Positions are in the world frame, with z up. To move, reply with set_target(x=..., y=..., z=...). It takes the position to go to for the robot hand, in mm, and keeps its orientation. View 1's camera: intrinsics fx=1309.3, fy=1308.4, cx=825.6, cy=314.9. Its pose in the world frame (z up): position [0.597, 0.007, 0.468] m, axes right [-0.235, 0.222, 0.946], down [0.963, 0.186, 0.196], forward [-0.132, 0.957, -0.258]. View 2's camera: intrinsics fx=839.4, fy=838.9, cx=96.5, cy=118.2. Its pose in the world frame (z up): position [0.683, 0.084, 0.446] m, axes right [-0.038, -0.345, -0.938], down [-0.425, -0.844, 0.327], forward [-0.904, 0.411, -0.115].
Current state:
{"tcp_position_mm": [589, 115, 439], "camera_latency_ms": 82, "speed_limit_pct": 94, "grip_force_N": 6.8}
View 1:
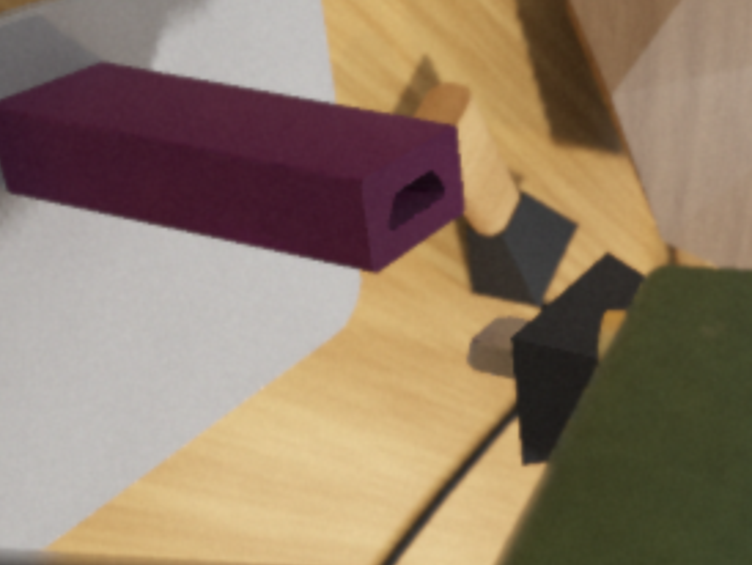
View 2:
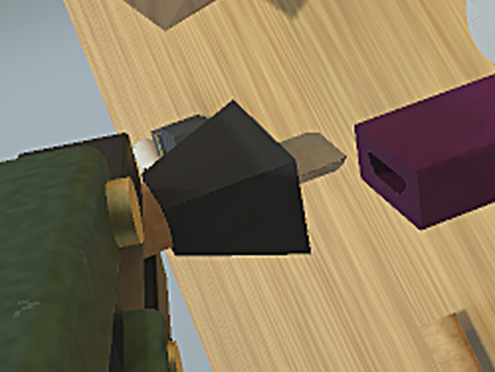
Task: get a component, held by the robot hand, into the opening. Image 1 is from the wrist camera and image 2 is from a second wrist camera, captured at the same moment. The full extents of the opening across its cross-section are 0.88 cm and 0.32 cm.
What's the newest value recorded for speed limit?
94%
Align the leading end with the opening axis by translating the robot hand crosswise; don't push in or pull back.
set_target(x=578, y=113, z=439)
